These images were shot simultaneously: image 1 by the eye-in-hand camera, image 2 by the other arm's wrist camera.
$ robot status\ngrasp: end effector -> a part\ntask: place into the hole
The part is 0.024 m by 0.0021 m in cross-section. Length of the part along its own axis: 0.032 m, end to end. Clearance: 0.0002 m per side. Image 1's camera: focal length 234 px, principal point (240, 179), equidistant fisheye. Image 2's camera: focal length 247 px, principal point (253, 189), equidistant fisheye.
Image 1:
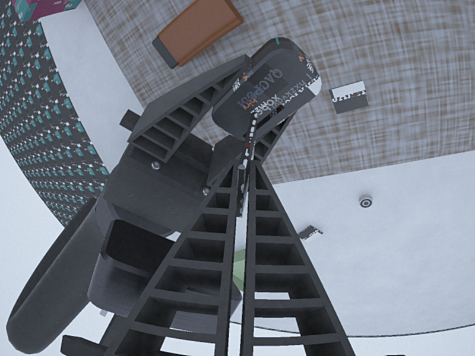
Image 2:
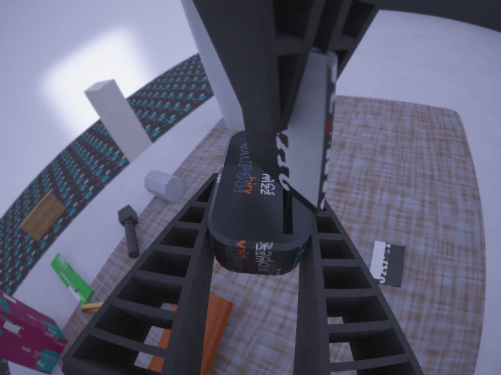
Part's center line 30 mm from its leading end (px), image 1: (241, 191)
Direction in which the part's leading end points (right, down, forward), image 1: [0.16, -0.71, 0.68]

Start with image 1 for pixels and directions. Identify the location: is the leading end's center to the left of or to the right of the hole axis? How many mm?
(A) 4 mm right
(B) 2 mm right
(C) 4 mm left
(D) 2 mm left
C
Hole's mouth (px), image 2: (287, 196)

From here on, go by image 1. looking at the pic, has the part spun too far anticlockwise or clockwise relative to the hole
anticlockwise

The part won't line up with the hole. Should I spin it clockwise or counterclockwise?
Spin it 40° clockwise.
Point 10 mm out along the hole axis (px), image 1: (263, 137)

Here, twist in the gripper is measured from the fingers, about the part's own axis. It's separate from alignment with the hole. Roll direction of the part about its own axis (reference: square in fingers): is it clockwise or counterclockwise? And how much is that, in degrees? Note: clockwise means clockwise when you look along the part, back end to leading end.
0°
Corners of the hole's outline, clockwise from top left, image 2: (282, 165), (290, 166), (292, 234), (282, 234)
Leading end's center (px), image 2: (282, 182)

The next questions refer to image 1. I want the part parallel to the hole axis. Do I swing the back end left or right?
Right

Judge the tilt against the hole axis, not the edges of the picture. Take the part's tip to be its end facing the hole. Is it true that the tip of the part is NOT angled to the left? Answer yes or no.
yes
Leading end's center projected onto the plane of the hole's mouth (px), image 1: (253, 124)
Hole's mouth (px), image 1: (262, 122)

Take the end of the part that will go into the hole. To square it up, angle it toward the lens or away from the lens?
Toward the lens

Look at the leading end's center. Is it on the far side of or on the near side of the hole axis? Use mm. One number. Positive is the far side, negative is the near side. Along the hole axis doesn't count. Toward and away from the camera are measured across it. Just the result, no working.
1
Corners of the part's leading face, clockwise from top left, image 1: (252, 111), (257, 112), (253, 159), (248, 158)
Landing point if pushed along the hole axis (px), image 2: (279, 205)
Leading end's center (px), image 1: (252, 136)
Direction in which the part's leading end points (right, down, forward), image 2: [0.12, 0.68, 0.72]
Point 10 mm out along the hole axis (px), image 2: (292, 168)

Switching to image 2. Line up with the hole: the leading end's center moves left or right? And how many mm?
Right, 2 mm

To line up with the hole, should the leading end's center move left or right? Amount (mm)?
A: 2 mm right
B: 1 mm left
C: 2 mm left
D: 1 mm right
A
